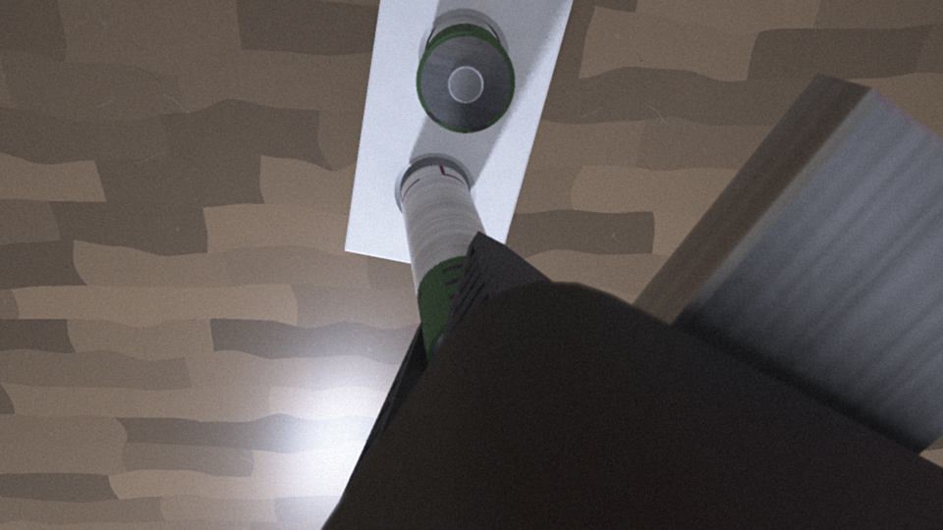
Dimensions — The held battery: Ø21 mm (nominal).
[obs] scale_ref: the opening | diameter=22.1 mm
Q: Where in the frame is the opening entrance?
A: (435, 192)
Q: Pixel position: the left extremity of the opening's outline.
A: (399, 188)
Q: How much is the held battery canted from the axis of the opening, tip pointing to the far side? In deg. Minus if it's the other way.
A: -6.3
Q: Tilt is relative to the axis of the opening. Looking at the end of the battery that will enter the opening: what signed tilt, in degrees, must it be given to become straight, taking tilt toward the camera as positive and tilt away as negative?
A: -6.3°
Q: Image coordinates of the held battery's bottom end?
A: (434, 196)
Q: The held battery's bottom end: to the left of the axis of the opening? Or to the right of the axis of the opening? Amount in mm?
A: 0 mm
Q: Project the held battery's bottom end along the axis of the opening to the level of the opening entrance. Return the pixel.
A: (435, 192)
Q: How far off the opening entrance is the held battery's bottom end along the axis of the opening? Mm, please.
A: 3 mm
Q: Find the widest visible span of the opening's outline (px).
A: 71 px
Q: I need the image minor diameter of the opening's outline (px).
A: 67 px
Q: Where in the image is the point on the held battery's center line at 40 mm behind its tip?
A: (455, 270)
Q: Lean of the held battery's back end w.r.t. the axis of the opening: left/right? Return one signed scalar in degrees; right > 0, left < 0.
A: 10.0
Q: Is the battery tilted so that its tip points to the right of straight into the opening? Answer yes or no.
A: no
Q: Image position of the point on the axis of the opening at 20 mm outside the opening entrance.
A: (432, 217)
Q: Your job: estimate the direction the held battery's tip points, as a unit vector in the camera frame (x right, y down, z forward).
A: [-0.18, -0.55, 0.81]
